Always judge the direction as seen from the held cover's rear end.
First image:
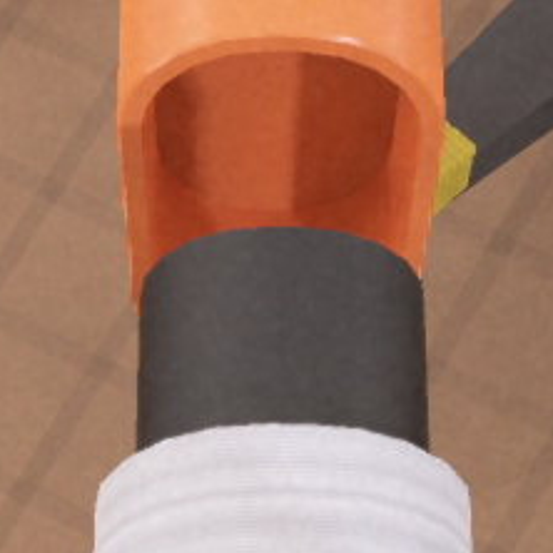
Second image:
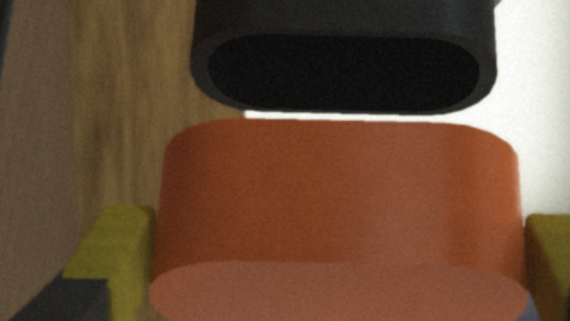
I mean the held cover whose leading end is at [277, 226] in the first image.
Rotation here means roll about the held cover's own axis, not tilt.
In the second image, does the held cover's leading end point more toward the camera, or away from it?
Away
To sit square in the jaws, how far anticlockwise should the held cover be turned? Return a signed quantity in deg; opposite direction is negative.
0.0
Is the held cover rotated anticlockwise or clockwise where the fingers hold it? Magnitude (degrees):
0.0 deg
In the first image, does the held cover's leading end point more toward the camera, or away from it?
Toward
